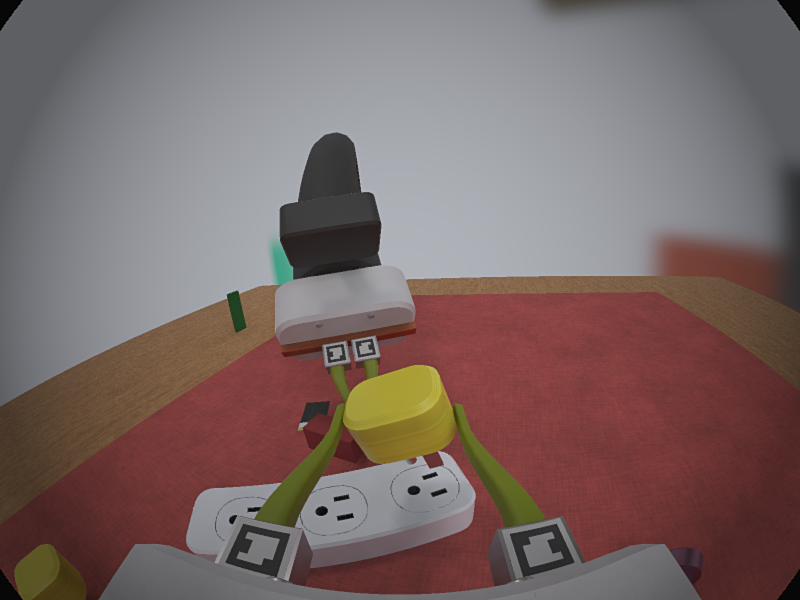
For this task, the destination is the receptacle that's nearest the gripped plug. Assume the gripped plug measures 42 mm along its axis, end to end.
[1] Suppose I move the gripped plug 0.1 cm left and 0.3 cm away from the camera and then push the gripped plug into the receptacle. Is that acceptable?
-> No. Tilt the gripped plug's rear end 16 degrees right and 6 degrees away from the camera, pivoting on its tip. Twist it 18 degrees counterclockwise, as seen from its rear end. Then make that move, and slide it straight in.

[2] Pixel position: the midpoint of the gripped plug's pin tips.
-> [424, 458]

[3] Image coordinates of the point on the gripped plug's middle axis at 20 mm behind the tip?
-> [409, 430]

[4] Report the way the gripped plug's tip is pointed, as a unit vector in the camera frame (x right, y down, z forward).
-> [0.36, 0.87, 0.33]

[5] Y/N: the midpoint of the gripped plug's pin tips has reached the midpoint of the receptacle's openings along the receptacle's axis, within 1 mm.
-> no

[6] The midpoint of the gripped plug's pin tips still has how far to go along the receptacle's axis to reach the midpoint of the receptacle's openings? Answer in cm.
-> 2.6 cm

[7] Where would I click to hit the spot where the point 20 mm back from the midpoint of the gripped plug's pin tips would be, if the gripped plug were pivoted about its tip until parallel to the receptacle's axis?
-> [422, 424]

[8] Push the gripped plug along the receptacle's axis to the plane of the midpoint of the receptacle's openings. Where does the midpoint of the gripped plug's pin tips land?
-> [427, 491]
